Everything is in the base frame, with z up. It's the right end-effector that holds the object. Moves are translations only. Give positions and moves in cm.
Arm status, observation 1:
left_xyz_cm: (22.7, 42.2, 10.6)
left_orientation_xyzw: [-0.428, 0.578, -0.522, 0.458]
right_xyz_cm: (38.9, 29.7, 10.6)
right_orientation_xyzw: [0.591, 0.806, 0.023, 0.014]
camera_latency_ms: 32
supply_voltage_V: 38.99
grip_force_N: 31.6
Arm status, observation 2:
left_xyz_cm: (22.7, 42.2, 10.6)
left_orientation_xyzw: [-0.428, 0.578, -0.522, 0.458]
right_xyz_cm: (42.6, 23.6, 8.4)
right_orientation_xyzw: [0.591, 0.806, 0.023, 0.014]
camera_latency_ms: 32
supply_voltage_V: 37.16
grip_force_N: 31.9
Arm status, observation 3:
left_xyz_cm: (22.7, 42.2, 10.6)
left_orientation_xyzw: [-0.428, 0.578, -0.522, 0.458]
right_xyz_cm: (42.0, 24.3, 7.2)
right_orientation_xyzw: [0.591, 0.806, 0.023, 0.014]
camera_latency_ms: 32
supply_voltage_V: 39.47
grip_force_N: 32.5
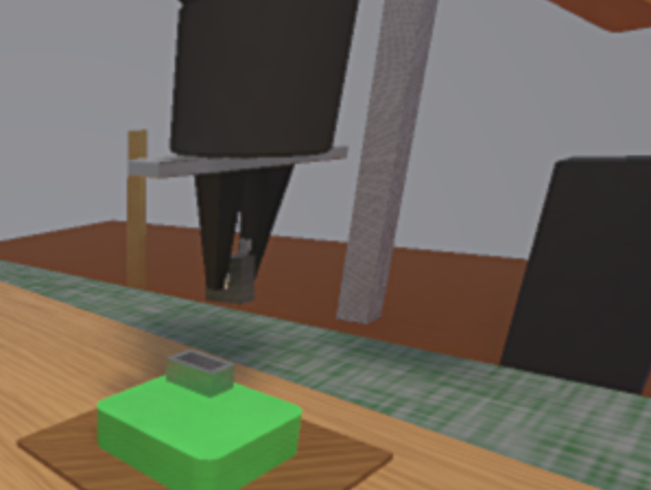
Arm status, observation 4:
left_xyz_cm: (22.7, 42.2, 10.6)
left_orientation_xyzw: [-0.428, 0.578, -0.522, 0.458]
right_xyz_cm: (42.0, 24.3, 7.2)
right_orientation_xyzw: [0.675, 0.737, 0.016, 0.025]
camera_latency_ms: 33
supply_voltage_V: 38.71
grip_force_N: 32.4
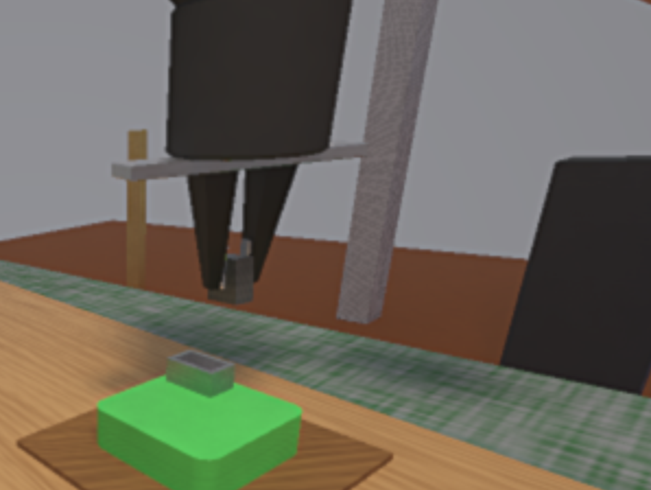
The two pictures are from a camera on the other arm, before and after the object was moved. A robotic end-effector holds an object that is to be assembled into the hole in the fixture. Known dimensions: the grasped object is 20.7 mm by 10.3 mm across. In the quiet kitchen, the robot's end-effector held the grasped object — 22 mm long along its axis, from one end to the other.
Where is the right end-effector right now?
(42.0, 24.3, 7.2)
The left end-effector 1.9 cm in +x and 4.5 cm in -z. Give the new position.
(24.6, 42.2, 6.1)
